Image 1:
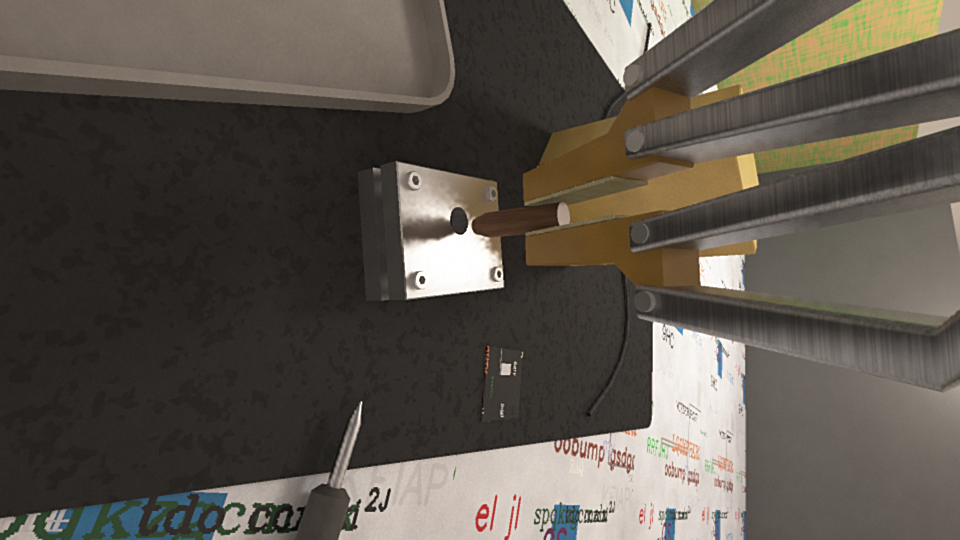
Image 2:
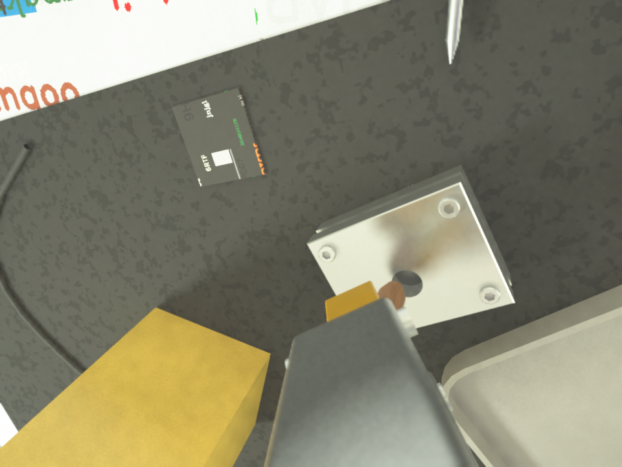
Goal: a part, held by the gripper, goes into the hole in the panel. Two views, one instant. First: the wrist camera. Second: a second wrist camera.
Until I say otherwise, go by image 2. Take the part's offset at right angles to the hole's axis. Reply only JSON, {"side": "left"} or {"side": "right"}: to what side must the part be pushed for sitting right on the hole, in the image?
{"side": "right"}
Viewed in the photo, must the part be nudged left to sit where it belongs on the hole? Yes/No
No
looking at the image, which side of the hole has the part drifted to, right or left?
left
